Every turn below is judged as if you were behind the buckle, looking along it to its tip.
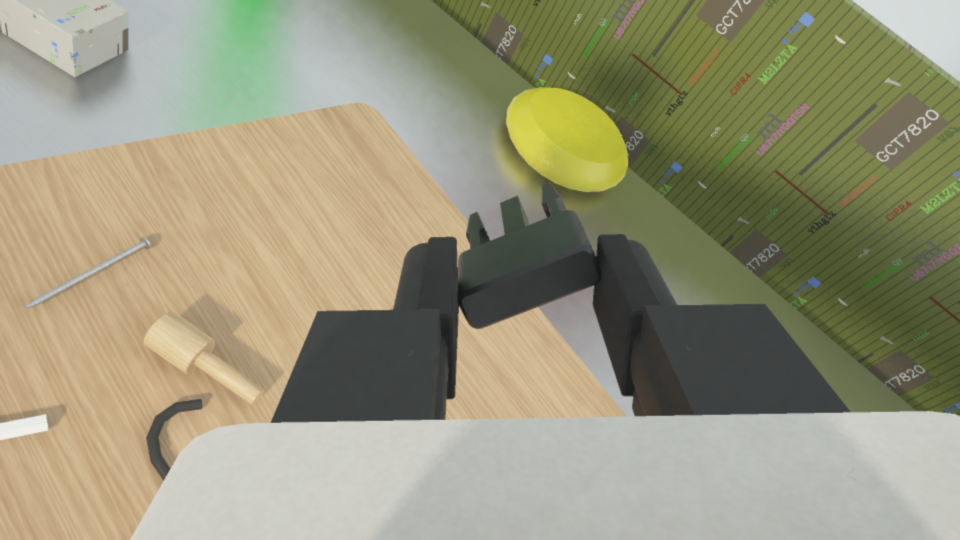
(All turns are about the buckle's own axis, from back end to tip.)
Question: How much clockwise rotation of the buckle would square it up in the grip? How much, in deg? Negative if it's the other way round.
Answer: 22.6
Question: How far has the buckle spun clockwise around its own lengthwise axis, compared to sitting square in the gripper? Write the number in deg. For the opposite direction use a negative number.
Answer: -22.6
